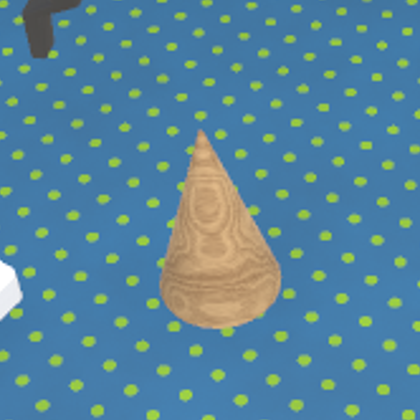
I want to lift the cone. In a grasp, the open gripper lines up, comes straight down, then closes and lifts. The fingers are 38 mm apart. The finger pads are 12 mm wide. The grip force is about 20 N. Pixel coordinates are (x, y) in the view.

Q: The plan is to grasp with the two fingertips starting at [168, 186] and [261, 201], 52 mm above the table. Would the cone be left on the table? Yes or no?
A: No
